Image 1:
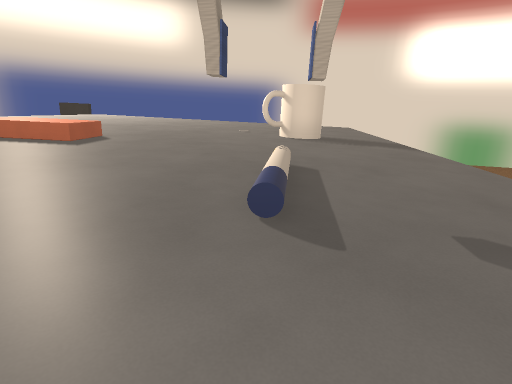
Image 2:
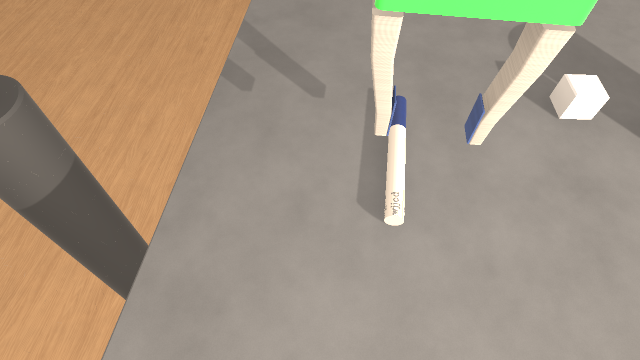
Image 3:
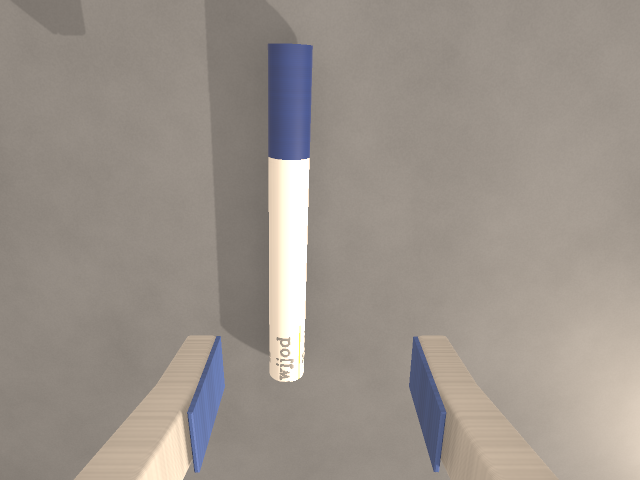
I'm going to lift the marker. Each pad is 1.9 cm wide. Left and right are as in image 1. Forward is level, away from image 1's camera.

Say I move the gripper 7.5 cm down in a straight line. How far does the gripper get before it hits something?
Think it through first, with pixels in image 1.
Path of the gripper's tip: (265, 77) to (260, 184)
Height above the table: 6.7 cm to -0.8 cm
After 6.8 cm, a finger hits the table at (219, 173).
Answer: About 6.8 cm
